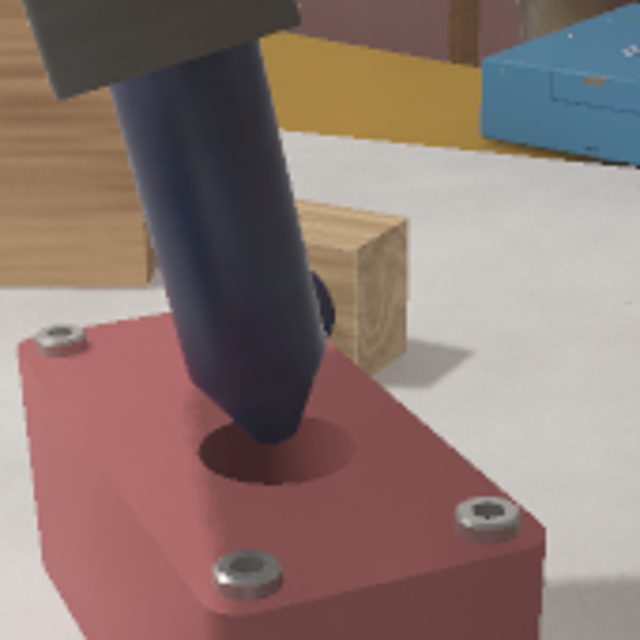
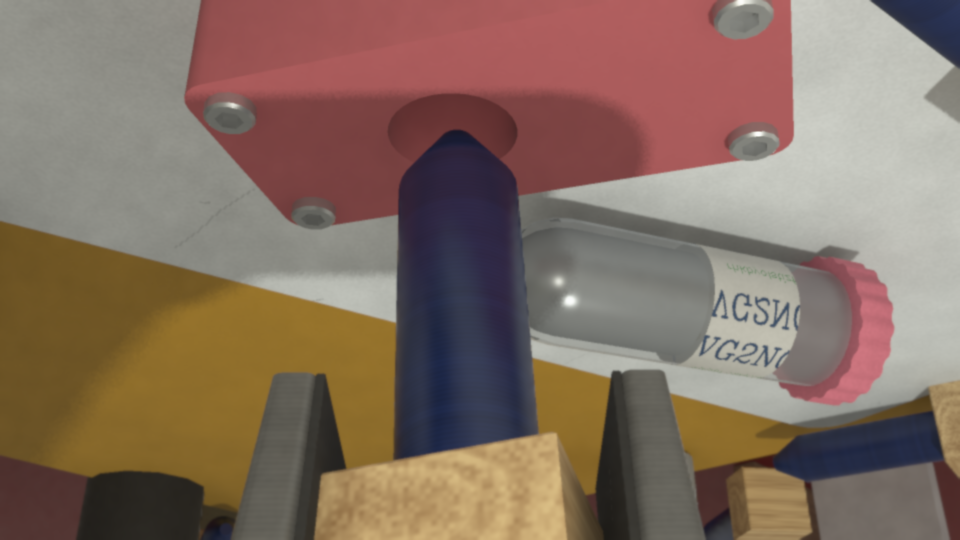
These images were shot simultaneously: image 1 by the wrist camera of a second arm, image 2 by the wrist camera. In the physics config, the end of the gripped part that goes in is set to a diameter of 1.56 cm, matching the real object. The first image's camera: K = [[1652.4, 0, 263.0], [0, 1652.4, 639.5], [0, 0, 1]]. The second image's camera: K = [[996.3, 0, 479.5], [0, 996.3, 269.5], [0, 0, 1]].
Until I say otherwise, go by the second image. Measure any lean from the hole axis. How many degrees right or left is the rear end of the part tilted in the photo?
2° right.
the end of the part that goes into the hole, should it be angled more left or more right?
right
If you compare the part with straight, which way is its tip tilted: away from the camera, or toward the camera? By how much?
Away from the camera, 11 degrees
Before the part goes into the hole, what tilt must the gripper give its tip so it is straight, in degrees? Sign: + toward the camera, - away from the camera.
+11°
